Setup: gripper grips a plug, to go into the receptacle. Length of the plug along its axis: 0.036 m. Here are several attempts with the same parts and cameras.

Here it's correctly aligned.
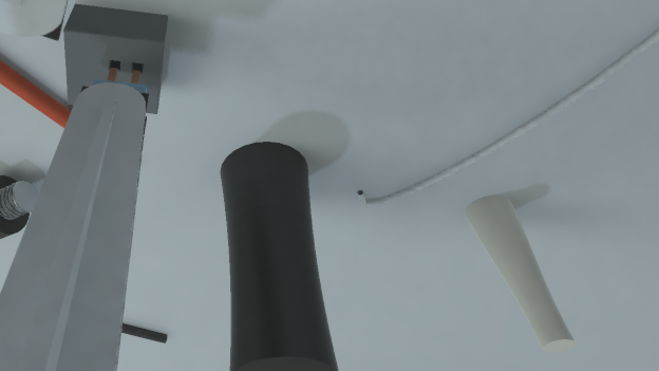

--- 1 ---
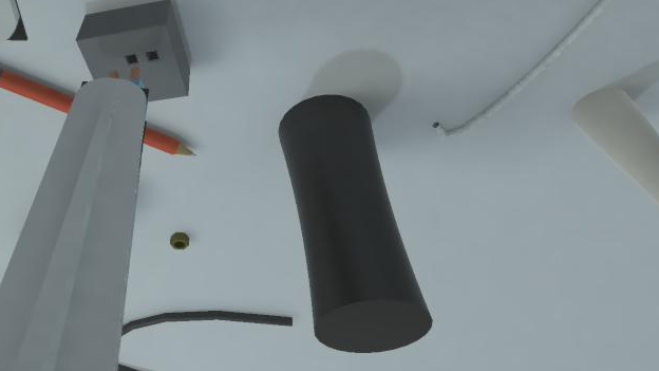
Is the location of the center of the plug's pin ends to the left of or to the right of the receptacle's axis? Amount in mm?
Left, 5.0 mm

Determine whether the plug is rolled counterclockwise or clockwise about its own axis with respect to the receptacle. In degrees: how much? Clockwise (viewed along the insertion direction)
Counterclockwise, 2°

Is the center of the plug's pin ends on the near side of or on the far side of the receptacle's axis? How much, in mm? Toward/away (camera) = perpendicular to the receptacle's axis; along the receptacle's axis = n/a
Near side, 0.7 mm
